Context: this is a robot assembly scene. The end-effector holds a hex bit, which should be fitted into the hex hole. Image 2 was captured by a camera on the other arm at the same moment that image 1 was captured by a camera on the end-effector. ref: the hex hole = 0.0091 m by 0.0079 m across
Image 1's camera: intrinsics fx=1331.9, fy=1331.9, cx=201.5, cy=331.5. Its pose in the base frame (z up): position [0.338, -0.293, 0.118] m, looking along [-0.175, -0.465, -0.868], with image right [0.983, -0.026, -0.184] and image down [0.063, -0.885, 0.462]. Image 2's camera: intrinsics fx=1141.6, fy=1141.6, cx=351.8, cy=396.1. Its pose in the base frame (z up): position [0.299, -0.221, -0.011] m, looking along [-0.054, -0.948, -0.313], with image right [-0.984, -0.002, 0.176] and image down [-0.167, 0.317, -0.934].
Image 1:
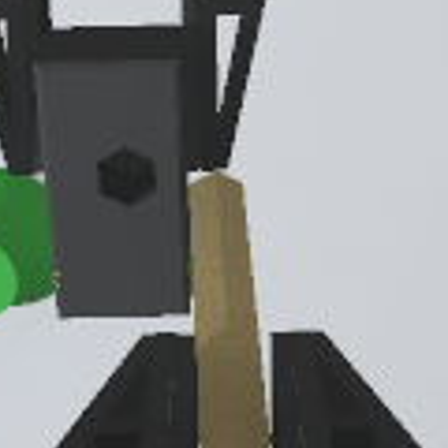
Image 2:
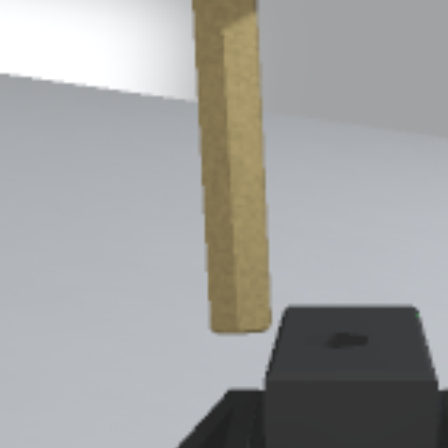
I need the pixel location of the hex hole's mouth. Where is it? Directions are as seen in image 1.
(127, 177)

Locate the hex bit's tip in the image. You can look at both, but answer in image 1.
(215, 195)

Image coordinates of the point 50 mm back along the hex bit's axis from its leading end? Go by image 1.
(233, 429)

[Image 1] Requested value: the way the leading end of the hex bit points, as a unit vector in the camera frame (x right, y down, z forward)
[-0.03, -0.59, 0.81]

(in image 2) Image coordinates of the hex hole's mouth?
(336, 340)

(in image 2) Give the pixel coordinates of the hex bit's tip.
(241, 331)

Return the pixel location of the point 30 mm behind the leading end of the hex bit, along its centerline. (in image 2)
(229, 89)

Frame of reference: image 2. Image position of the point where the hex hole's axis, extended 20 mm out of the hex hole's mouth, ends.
(336, 178)

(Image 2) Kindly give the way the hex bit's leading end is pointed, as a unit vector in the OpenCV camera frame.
[0.03, 0.98, 0.17]

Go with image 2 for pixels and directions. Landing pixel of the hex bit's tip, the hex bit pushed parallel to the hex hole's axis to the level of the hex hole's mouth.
(241, 335)

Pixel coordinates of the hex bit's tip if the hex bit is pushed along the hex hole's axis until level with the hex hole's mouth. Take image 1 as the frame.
(215, 193)

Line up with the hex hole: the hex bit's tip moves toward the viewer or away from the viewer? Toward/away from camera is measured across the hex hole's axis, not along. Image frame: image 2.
Toward

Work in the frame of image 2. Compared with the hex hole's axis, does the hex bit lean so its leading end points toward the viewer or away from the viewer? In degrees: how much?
Toward, 6°

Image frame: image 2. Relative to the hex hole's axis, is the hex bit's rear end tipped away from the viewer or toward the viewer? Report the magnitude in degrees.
Away, 6°

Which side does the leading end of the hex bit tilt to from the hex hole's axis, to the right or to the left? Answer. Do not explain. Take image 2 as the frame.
Right
